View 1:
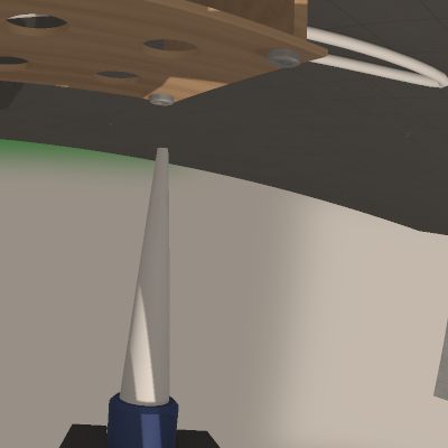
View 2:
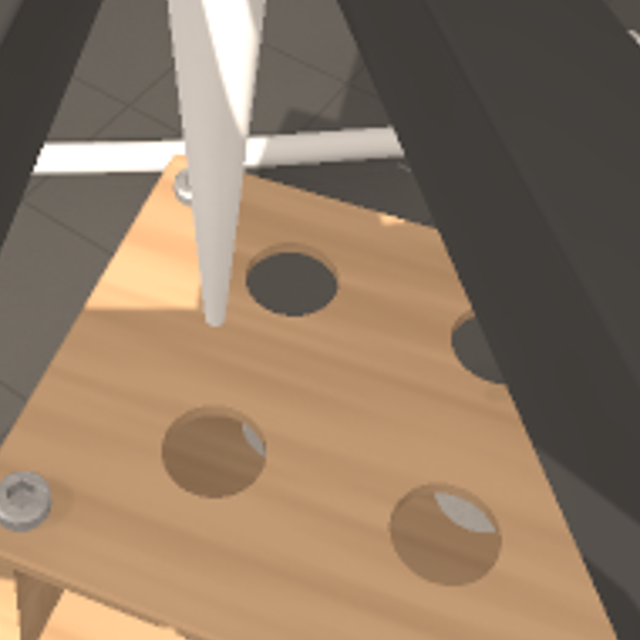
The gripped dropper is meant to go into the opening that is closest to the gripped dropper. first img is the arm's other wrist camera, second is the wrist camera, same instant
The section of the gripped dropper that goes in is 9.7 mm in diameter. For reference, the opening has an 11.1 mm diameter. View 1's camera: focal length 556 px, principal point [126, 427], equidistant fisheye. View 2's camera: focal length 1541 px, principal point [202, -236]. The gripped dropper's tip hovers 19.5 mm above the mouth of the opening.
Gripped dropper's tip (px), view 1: [162, 148]
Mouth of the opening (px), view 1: [169, 49]
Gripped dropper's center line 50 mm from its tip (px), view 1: [143, 409]
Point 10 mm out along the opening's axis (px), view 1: [166, 98]
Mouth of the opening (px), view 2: [214, 450]
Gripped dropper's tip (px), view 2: [214, 318]
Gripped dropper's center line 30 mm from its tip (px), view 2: [216, 88]
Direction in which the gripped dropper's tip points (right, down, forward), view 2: [0.00, 0.87, 0.50]
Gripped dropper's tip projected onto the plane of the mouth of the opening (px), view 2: [214, 446]
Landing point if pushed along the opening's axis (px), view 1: [169, 50]

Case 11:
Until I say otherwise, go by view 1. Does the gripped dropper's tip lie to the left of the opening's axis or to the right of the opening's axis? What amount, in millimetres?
0 mm

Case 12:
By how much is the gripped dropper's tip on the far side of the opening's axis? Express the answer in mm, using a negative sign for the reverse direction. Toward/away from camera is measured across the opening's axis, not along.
1

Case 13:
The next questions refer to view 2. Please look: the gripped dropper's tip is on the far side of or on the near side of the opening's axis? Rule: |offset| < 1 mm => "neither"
neither
